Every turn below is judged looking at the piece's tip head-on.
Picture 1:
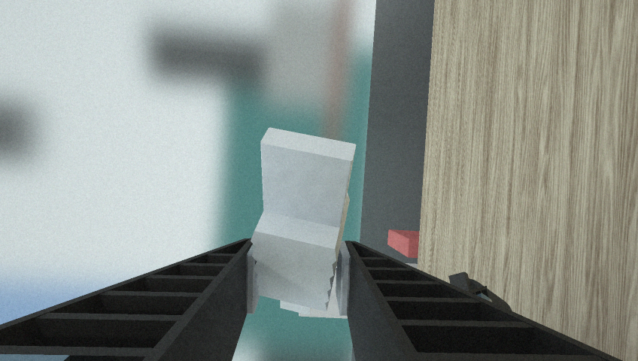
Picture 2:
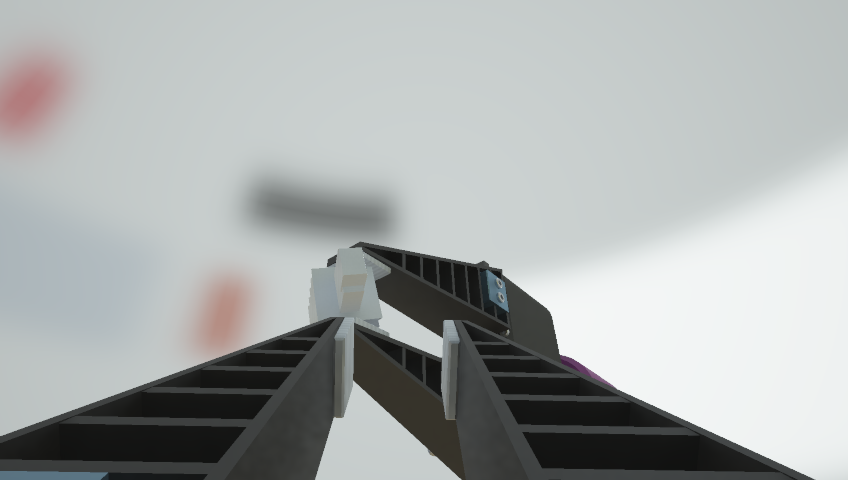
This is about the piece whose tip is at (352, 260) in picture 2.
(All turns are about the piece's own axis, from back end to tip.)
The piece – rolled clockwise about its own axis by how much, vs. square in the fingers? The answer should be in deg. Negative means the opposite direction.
-12.5
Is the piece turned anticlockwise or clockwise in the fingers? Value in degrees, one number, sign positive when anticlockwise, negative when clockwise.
12.5
